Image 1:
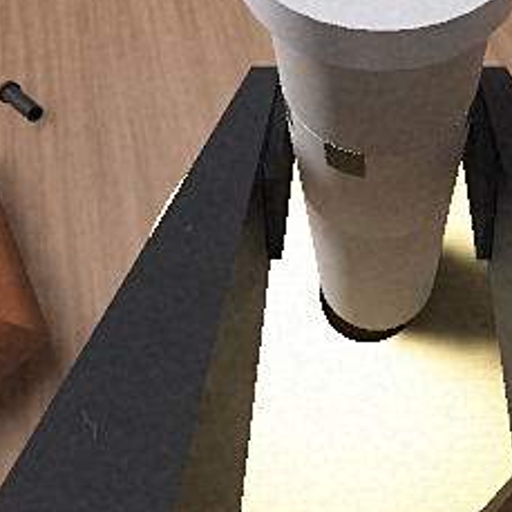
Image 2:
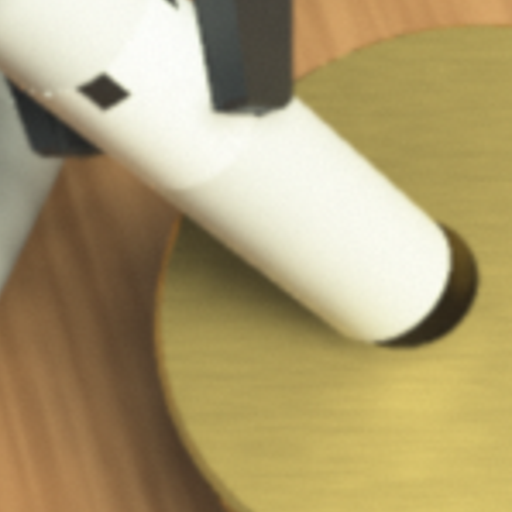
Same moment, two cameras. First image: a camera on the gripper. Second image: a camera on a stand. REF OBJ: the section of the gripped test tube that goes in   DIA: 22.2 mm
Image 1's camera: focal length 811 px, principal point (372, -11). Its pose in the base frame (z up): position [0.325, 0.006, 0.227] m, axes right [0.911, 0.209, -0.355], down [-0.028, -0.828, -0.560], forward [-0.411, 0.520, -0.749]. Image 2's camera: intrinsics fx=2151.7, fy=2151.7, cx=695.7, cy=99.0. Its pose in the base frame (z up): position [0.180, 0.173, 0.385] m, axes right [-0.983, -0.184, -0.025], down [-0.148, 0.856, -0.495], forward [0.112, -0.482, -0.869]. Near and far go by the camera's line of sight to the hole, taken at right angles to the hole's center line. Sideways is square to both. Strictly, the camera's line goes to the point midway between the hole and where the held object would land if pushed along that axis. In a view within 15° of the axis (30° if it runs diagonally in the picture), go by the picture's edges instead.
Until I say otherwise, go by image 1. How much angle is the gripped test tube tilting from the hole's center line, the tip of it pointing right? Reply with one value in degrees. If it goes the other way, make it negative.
-21
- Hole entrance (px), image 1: (372, 281)
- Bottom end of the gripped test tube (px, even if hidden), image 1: (376, 270)
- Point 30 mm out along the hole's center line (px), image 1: (308, 229)
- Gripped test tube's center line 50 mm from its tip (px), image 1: (378, 169)
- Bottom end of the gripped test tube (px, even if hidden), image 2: (388, 278)
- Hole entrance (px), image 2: (407, 282)
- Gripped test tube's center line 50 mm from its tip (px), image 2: (210, 129)
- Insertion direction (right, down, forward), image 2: [0.02, 0.49, 0.87]
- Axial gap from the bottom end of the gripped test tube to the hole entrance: 3.7 mm
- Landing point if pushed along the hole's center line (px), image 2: (392, 287)
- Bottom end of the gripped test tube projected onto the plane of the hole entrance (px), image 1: (383, 275)
